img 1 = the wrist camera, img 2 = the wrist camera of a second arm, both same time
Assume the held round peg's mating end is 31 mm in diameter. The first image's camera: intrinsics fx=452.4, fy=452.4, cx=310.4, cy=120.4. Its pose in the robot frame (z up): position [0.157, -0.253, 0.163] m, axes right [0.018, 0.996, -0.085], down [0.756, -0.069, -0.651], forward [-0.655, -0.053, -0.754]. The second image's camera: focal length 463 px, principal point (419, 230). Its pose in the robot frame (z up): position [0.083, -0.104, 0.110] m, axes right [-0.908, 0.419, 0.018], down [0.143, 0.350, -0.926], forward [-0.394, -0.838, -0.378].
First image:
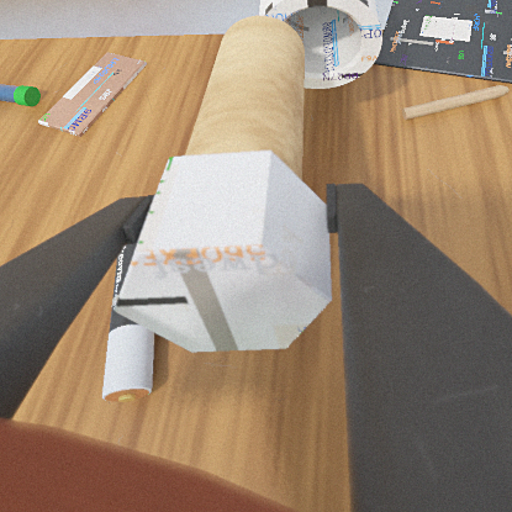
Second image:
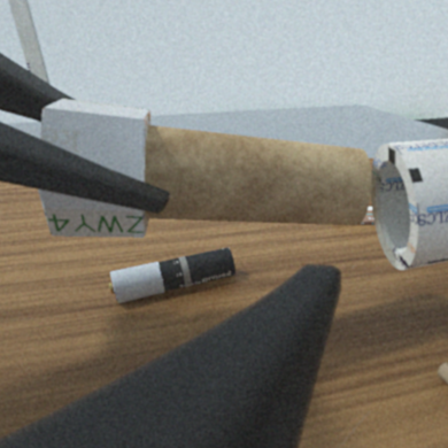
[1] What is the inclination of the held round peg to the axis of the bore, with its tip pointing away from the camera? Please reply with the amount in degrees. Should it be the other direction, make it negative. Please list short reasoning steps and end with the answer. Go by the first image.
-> If it were straight, the held round peg would be seen about 41° from end-on
It's seen about 31° from end-on
Its tail end leans 41 - 31 = 10° towards the camera, so its tip points away from the camera
Final answer: 10
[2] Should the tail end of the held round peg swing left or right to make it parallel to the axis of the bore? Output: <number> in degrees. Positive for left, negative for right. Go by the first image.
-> -2
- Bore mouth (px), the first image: (319, 44)
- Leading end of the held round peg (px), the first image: (262, 54)
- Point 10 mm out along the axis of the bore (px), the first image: (320, 62)
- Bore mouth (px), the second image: (391, 207)
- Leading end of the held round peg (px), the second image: (357, 187)
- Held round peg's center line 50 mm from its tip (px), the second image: (223, 177)
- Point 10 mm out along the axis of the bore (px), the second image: (366, 211)
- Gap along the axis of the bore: 6.4 mm
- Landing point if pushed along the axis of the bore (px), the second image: (372, 185)
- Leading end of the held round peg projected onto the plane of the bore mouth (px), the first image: (263, 43)
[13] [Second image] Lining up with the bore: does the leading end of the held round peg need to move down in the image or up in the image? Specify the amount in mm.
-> Down, 9.4 mm
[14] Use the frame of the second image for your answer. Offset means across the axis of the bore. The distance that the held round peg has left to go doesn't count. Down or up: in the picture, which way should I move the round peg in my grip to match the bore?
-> down
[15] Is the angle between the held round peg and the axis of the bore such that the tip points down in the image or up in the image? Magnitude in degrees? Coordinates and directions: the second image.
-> Down, 10°
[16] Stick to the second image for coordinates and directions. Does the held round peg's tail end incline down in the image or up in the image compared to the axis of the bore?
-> Up
